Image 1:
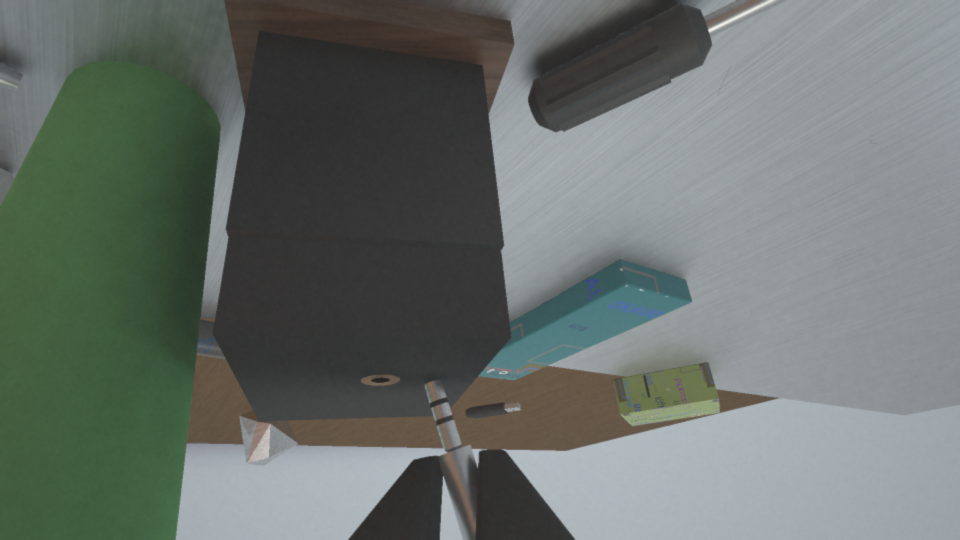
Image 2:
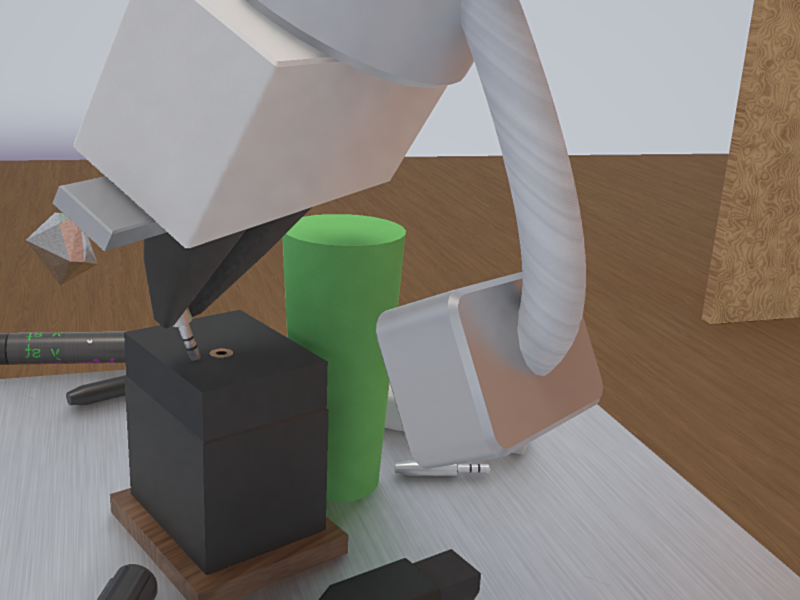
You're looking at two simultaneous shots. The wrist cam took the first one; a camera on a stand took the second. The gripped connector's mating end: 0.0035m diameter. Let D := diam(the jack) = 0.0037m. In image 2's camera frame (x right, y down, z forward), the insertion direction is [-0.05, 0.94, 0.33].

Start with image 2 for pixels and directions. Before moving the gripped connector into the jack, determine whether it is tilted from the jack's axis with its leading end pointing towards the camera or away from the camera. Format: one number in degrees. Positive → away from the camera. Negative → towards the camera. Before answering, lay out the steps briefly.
Leading end at [196, 359]
10 mm back along its center line: [186, 332]
If it were straight, that would be at [195, 330]
The difference has a component of 0.7 px towards the camera
At about 1.13 px/mm, that's 0.7 / 1.13 = 0.6 mm
Its rear end leans asin(0.6 / 10) = 3° that way, so its leading end points away from the camera
Answer: 3
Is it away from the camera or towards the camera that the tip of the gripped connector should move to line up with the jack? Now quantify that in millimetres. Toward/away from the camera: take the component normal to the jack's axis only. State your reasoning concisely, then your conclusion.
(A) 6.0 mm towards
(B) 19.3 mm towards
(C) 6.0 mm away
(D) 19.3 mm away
Image 2: leading end at [196, 359], jack at [221, 353]
Image 1: leading end at [431, 379], jack at [380, 380]
Let g be the gap along the axis, d the offset away from image 2's camera, and s the offset to the right in image 2
s ≈ -8.1 mm
In image 2 it looks -1.8 mm out along the axis: 0.92 g + 0.38 d + 0.01 s = -1.8
In image 1 it looks 10.0 mm across the axis (right is positive): -0.52 d - 0.85 s = 10.0
Solving: g = 0.6 mm, d = -6.0 mm
Answer: C
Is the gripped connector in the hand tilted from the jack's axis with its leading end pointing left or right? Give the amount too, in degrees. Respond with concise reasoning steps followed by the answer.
Leading end at [196, 359]
10 mm back along its center line: [186, 332]
If it were straight, that would be at [195, 330]
The difference has a component of 9.1 px left
At about 3.22 px/mm, that's 9.1 / 3.22 = 2.8 mm
Its rear end leans asin(2.8 / 10) = 16° that way, so its leading end points right
Answer: Right, 16°
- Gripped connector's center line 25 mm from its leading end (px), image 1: [472, 510]
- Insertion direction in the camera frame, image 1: [-0.08, -0.89, 0.46]
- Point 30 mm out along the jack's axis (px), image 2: [219, 266]
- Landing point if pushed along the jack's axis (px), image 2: [196, 360]
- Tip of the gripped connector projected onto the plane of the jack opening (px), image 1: [431, 377]
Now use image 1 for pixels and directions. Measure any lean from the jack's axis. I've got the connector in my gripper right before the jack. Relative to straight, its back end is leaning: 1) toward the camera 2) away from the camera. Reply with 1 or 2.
2
